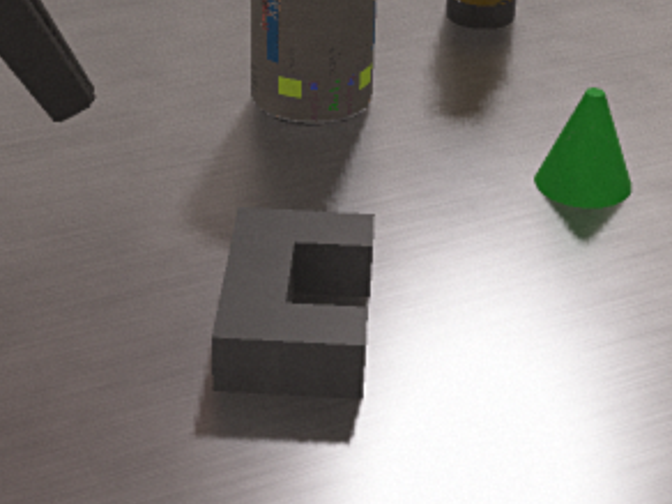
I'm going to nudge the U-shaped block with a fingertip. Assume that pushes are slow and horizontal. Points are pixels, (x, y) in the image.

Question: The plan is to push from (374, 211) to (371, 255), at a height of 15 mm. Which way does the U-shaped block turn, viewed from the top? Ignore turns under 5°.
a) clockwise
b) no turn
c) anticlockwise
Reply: a
